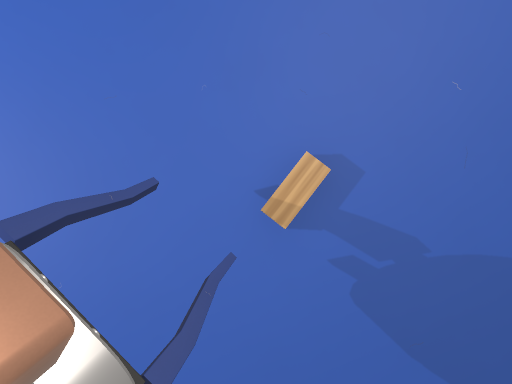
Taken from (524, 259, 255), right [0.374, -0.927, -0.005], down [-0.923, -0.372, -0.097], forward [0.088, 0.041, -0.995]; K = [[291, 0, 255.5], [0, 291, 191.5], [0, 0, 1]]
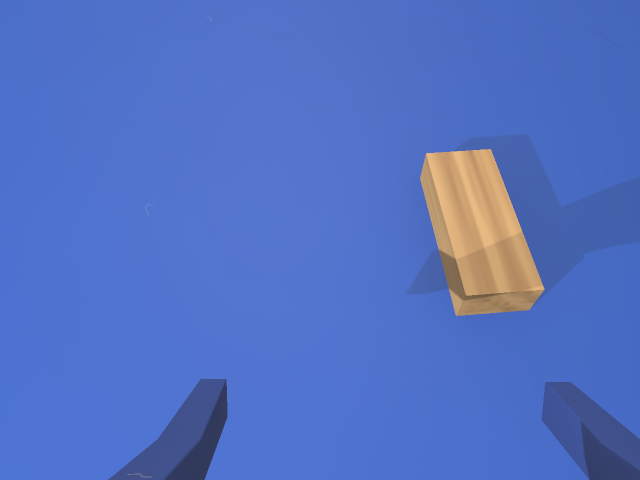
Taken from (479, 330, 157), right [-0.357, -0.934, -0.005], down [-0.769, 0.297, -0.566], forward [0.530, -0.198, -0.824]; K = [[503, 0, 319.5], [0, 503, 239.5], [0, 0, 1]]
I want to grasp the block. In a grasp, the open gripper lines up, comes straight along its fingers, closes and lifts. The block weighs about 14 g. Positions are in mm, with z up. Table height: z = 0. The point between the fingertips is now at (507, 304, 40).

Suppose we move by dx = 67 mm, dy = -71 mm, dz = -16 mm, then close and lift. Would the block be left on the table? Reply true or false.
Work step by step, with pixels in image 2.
Open fingertips: (377, 164) and (582, 165)
Their height above the table: 24 mm
Way in: clear.
Between the pads: nothing. They close 8 mm short of it.
Answer: true
